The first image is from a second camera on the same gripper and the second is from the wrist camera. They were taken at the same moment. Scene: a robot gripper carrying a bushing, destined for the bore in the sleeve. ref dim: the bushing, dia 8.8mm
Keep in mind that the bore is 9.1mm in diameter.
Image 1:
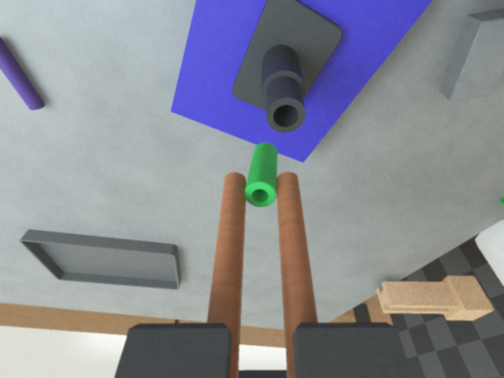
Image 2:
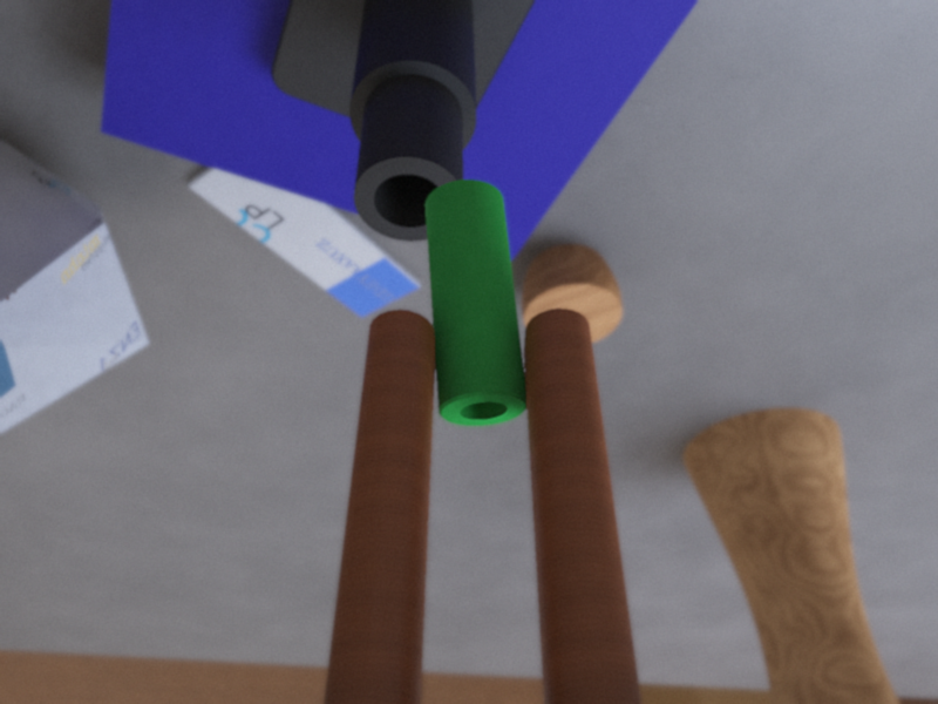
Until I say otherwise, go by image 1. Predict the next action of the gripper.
Swing the bushing's back end 2.6 deg right and 11.6 deg away from the camera, pivoting on its tip. Shift the bushing 7.9 mm right and 8.1 mm towards the camera. Then slide it straight in.
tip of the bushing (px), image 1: (265, 153)
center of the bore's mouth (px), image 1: (285, 116)
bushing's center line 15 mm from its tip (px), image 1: (262, 176)
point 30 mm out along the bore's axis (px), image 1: (291, 174)
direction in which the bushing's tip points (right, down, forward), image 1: [0.08, -0.57, 0.82]
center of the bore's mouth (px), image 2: (409, 201)
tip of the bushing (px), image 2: (464, 204)
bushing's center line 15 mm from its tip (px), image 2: (475, 323)
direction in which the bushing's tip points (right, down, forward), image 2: [-0.08, -0.89, 0.44]
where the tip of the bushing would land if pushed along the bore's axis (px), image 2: (463, 145)
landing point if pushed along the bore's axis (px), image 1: (265, 136)

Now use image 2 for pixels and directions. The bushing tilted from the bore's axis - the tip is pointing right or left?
left

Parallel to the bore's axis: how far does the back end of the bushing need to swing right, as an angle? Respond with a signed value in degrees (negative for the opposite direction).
-4.3

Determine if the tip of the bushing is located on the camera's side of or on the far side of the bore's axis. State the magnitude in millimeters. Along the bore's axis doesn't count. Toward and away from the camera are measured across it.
9.1 mm to the camera's side

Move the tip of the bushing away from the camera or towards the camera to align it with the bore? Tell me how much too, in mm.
9.1 mm away
